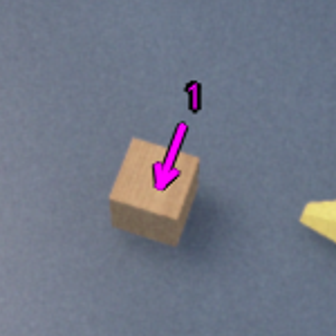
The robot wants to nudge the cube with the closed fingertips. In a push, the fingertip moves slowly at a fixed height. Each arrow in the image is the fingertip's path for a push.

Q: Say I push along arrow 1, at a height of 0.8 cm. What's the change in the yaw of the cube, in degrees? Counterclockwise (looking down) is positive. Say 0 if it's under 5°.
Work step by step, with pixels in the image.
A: The push goes from (182, 126) to (160, 185).
In the image, it goes mostly down.
The center of mass is at (154, 193). Projected to the push's height, it's at (155, 198).
The push's line passes through the center of mass.
Pushing down, through the center of mass, slides it with almost no turn.
Answer: 0
